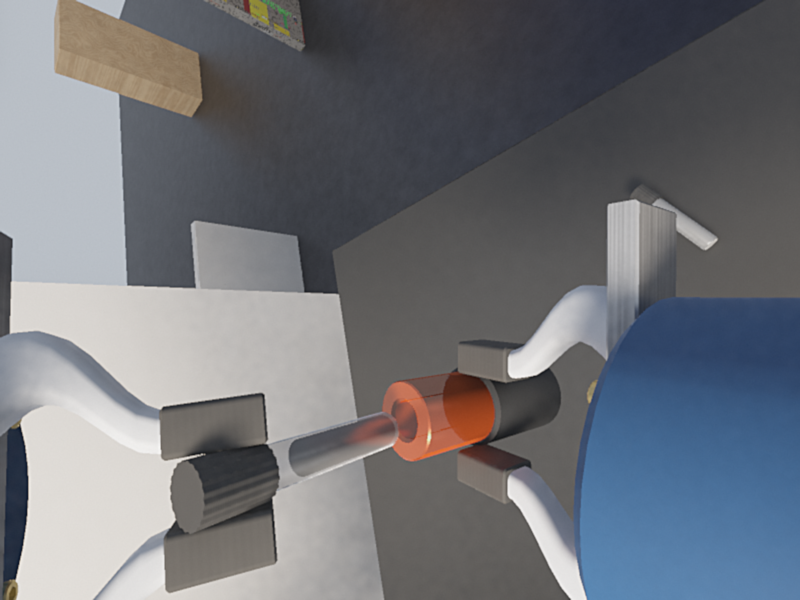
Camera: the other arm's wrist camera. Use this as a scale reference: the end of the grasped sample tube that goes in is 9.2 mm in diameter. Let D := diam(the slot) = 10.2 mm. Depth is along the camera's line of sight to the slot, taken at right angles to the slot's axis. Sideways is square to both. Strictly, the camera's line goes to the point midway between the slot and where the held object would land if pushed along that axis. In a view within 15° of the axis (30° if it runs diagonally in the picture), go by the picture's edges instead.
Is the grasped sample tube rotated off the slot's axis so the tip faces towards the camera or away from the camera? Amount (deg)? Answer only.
Away, 17°

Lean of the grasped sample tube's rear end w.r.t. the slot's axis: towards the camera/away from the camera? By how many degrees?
Towards, 17°

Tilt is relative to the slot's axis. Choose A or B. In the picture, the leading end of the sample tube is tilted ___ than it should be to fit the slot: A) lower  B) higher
B

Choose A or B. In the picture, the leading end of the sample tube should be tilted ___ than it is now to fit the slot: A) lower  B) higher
A
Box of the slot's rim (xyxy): [392, 401, 415, 439]
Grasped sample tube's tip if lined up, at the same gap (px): [392, 423]
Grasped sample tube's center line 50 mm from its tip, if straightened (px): [178, 478]
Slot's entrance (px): [403, 420]

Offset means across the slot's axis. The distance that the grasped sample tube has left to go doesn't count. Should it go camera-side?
Yes.
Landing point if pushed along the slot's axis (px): [398, 425]
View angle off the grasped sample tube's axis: 40°
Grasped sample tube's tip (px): [386, 428]
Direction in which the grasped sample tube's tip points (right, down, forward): [0.59, 0.05, 0.81]
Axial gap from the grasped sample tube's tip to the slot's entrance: 3.9 mm
